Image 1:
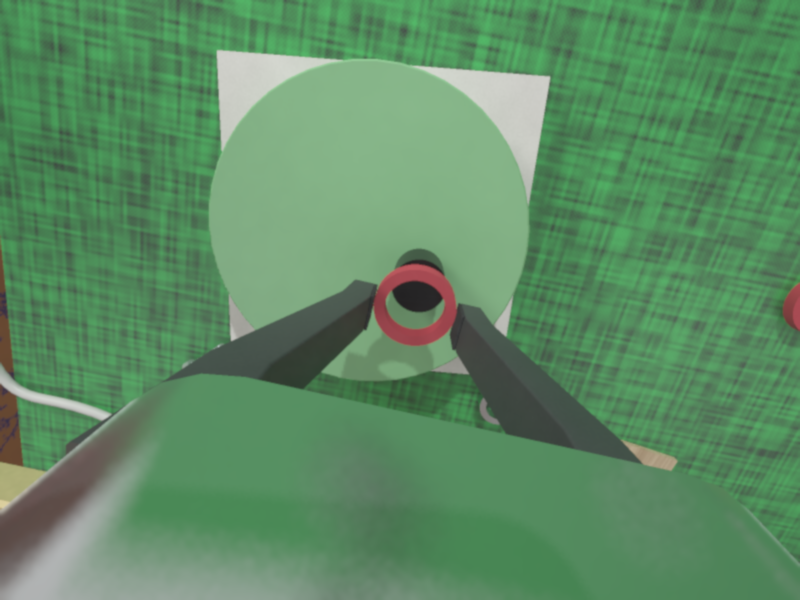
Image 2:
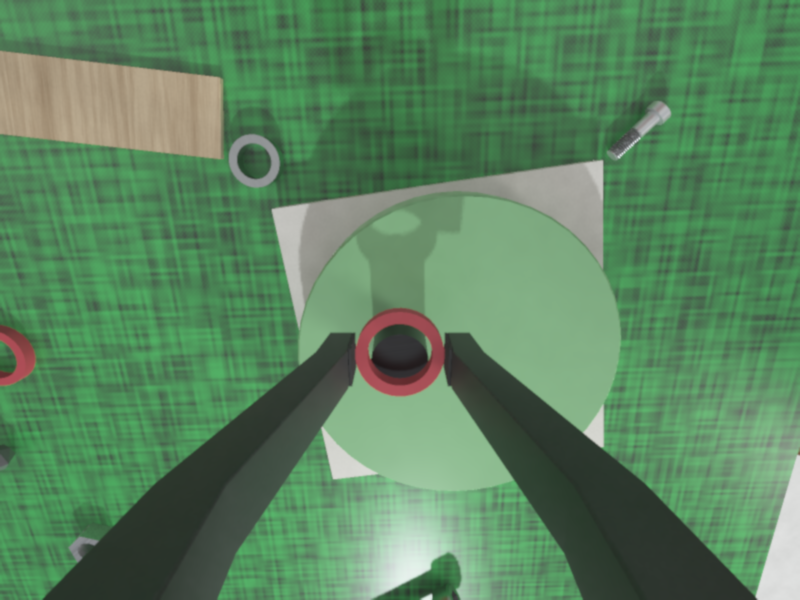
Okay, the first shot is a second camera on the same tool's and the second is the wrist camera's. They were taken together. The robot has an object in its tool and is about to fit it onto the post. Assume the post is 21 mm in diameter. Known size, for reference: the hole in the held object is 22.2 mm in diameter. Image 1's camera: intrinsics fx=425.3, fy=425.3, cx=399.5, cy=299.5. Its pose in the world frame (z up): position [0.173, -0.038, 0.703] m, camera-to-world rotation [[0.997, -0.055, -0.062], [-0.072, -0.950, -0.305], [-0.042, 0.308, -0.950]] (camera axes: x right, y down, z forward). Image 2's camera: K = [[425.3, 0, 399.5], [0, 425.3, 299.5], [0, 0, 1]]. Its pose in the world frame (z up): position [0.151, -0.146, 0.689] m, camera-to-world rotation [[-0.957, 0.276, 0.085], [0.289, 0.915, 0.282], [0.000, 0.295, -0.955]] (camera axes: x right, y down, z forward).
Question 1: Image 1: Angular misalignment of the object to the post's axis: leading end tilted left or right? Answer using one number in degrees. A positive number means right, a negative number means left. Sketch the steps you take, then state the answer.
Leading end at (415, 302)
10 mm back along its center line: (414, 313)
If it were straight, that would be at (415, 311)
The difference has a component of 0.4 px left
At about 2.81 px/mm, that's 0.4 / 2.81 = 0.1 mm
Its back end leans asin(0.1 / 10) = 1° that way, so its leading end points right
=> 1

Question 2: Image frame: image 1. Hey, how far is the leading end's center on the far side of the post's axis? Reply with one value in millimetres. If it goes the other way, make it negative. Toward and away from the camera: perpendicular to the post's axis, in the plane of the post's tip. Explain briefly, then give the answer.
Image 1: leading end at (415, 302), post at (418, 286)
Image 2: leading end at (399, 349), post at (399, 361)
Let g be the gap along the axis, d the offset away from image 1's camera, and s the offset to the right in image 1
s ≈ -1.3 mm
In image 1 it looks 6.1 mm out along the axis: 0.28 g + 0.96 d + 0.01 s = 6.1
In image 2 it looks -4.4 mm out along the axis: 0.43 g - 0.88 d + 0.2 s = -4.4
Solving: g = 2.1 mm, d = 5.7 mm
=> 5.7

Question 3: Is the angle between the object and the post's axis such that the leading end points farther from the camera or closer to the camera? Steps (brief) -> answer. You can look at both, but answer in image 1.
Leading end at (415, 302)
10 mm back along its center line: (414, 313)
If it were straight, that would be at (415, 311)
The difference has a component of 2.0 px farther from the camera
At about 2.64 px/mm, that's 2.0 / 2.64 = 0.8 mm
Its back end leans asin(0.8 / 10) = 5° that way, so its leading end points closer to the camera
=> Closer
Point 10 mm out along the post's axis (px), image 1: (418, 294)
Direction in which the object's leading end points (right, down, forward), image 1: [0.06, -0.38, 0.92]
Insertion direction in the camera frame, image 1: [0.04, -0.31, 0.95]
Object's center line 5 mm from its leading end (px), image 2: (399, 353)
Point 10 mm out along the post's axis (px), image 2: (399, 374)
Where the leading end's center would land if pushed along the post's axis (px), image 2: (399, 346)
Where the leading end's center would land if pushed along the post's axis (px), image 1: (415, 300)
